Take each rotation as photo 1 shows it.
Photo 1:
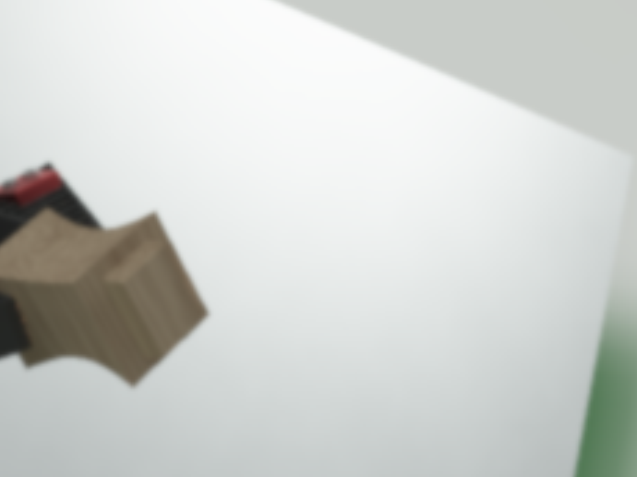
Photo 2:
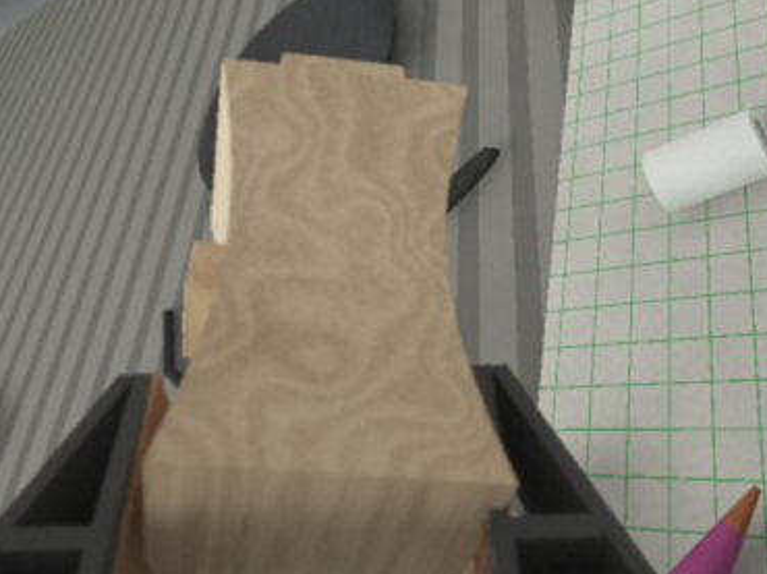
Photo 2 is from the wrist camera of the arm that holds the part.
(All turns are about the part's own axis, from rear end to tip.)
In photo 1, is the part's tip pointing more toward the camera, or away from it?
toward

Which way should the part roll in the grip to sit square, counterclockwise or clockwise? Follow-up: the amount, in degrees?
clockwise, 11 degrees
